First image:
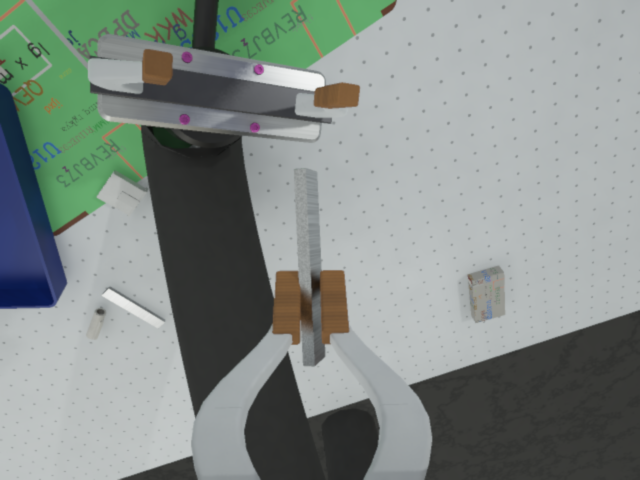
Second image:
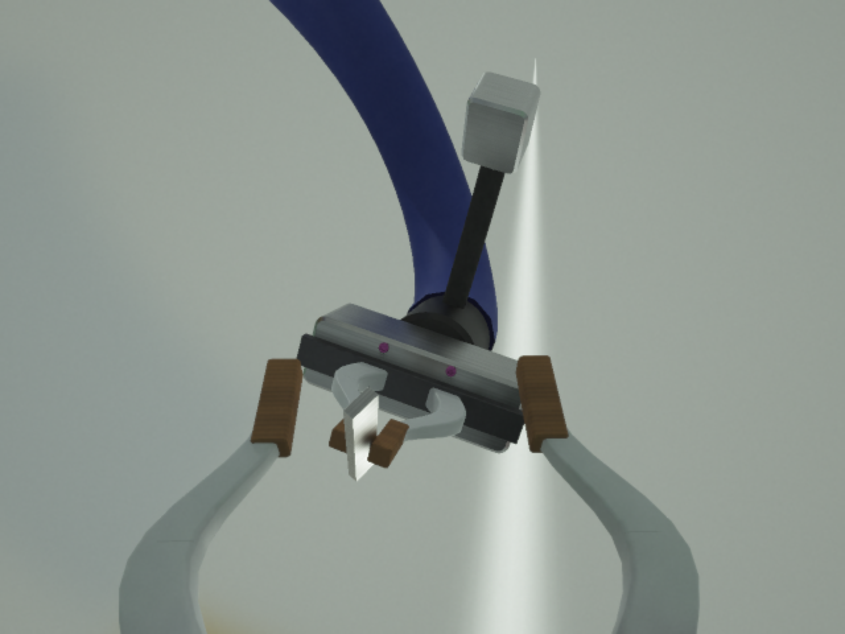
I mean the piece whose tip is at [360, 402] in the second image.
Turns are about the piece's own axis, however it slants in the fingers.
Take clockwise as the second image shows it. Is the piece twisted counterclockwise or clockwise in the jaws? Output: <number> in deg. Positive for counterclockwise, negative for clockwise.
-21

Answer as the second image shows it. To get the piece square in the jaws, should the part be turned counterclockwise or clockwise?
counterclockwise

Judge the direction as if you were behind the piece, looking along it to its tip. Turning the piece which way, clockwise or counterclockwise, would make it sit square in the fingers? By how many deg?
clockwise, 21°

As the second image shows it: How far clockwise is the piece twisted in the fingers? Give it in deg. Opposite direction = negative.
21
